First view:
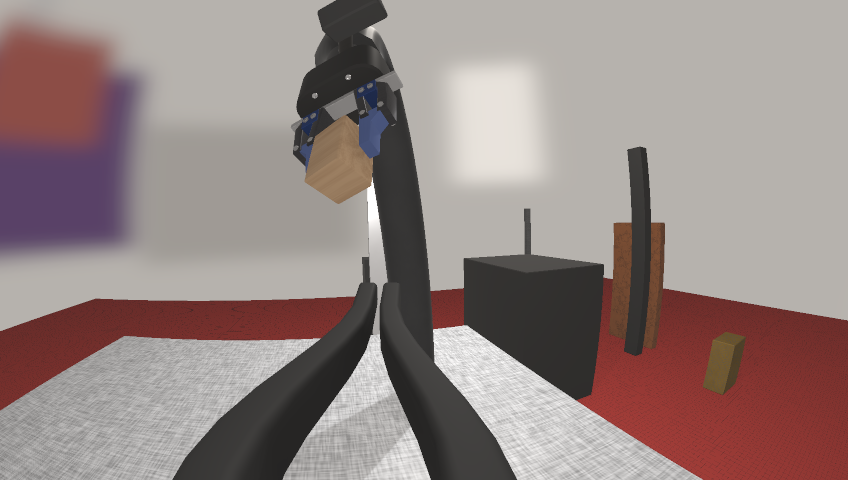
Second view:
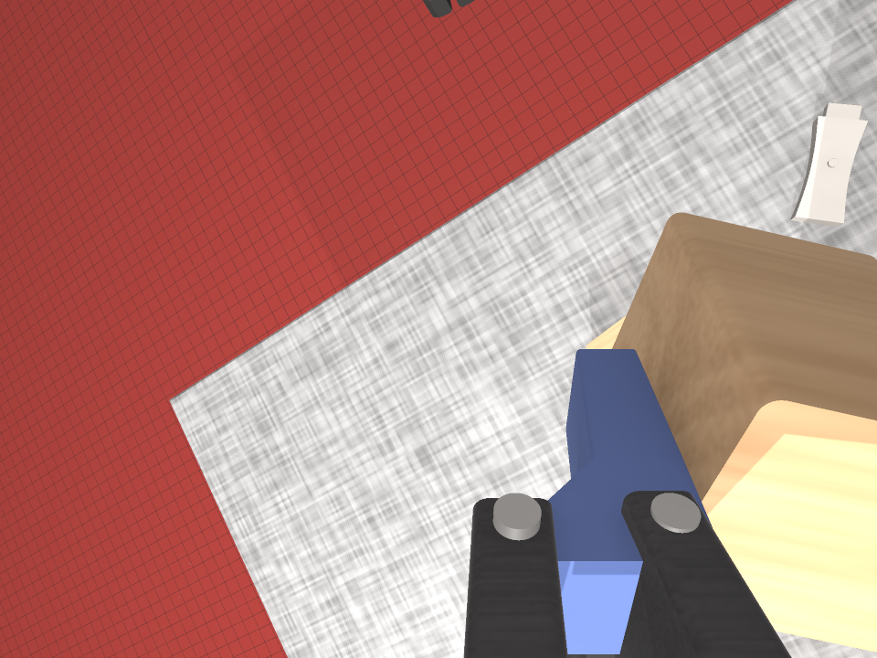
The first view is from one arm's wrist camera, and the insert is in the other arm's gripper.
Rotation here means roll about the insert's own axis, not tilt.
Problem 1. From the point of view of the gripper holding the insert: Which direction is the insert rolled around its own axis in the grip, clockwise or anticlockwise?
clockwise
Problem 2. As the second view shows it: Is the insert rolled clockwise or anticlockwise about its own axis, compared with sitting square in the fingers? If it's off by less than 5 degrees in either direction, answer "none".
clockwise
